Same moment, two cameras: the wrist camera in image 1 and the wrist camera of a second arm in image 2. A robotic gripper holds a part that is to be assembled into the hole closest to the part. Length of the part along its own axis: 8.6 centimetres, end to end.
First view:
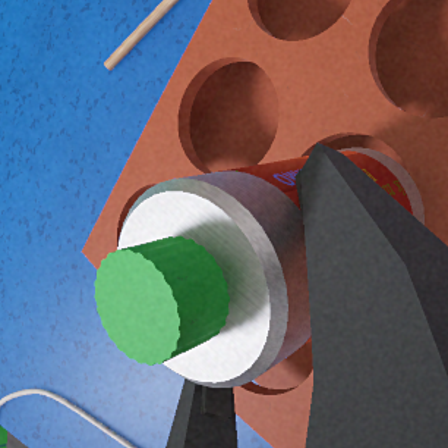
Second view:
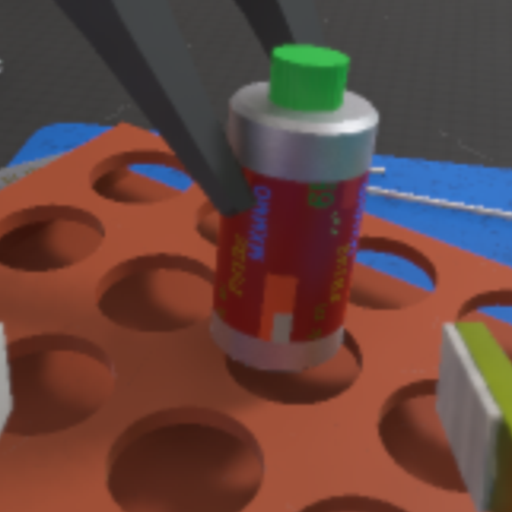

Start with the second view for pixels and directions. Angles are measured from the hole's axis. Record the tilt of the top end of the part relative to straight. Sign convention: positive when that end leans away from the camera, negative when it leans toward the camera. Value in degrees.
9°

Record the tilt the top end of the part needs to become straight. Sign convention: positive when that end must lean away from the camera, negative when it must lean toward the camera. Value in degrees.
-9°

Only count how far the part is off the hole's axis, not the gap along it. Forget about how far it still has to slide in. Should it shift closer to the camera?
Yes

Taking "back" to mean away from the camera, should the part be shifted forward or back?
forward

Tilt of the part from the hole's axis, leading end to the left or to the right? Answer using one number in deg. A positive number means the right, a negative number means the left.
-3

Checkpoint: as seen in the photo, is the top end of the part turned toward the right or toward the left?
right

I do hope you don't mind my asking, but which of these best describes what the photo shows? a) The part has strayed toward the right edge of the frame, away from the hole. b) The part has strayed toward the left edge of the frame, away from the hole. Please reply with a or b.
b

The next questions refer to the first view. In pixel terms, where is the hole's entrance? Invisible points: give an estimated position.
[346, 202]

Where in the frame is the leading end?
[360, 215]

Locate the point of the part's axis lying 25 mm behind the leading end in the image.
[319, 234]

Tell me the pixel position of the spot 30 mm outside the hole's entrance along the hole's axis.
[301, 203]

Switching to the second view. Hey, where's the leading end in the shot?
[275, 337]

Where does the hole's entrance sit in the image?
[293, 354]

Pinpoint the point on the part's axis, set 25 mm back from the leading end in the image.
[284, 264]

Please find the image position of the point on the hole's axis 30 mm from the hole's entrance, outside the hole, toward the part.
[298, 275]

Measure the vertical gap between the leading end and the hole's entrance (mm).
3

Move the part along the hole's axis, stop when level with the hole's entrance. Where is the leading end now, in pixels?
[274, 345]

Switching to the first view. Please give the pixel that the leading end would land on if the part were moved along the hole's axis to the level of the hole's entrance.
[364, 215]

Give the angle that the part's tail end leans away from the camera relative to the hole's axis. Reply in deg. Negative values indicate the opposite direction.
4

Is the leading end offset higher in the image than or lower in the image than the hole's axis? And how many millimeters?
4 mm lower

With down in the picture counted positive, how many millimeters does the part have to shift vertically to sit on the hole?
-4 mm

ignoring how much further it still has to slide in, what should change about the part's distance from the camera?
make it farther

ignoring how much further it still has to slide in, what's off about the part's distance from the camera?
it's too close
